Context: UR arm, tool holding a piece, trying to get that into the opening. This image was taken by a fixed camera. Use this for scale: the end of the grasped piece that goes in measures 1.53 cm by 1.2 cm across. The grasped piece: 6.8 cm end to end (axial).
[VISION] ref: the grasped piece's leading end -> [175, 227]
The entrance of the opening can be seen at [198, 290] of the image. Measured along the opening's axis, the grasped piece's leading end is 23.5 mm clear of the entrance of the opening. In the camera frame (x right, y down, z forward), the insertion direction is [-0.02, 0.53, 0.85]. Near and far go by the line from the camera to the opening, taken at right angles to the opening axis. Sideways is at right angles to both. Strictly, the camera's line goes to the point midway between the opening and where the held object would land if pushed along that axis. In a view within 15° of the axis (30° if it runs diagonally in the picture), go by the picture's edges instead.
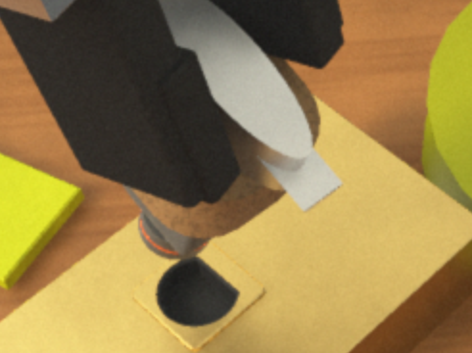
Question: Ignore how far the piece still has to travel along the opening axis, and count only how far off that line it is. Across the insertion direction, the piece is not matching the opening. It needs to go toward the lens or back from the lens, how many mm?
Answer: Toward the lens, 1.5 mm.
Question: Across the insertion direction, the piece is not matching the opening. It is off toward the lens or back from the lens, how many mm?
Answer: Back from the lens, 1.5 mm.
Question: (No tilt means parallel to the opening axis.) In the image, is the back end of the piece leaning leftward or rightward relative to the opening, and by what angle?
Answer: Rightward, 13.3°
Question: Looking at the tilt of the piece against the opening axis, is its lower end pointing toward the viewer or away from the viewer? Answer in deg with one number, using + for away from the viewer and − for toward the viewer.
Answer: 17.6
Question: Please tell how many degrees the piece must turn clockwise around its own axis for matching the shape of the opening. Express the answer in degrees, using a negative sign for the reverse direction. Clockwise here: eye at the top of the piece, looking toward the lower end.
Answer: -2.1
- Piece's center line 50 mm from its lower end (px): [213, 121]
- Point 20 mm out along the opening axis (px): [183, 241]
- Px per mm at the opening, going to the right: 4.5
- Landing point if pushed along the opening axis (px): [193, 285]
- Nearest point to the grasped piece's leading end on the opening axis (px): [180, 231]
